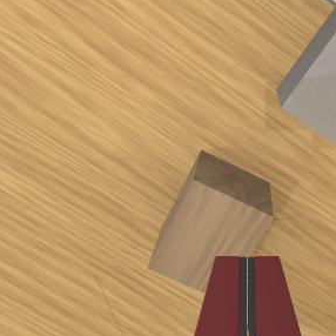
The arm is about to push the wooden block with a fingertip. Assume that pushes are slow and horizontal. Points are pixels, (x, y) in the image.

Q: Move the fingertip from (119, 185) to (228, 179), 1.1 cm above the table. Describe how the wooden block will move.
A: It slides, and turns clockwise by about 45° (seen from above).
